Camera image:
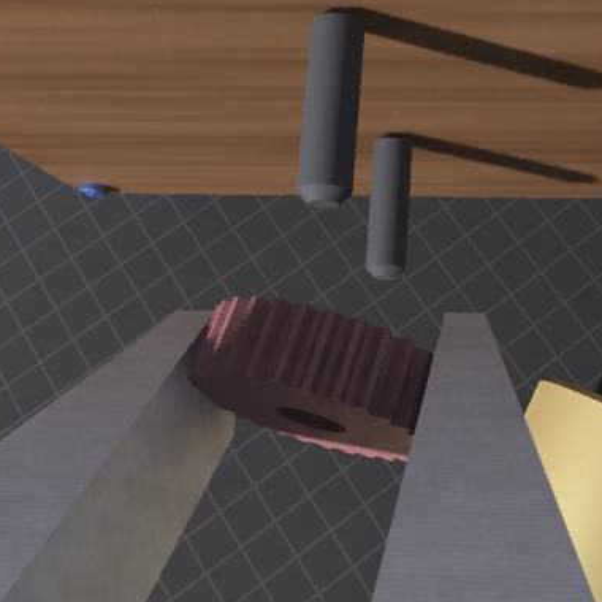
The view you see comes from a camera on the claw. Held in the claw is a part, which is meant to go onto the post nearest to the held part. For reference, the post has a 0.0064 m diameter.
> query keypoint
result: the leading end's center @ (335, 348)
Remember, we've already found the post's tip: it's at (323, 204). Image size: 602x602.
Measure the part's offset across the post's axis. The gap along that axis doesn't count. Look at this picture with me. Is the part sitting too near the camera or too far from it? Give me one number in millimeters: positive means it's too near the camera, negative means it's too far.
-2.0 mm

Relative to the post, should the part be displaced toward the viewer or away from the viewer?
Toward the viewer

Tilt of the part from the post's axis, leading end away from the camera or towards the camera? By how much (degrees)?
9° away

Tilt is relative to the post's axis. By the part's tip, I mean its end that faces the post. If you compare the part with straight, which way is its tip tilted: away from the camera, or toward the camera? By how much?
Away from the camera, 9 degrees

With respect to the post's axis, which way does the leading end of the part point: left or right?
Right

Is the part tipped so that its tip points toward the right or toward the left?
Its tip points toward the right.
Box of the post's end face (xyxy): [307, 199, 338, 207]
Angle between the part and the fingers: 41°
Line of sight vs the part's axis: 75°
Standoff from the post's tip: 15.9 mm
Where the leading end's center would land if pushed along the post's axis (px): (345, 209)
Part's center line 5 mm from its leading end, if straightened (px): (331, 395)
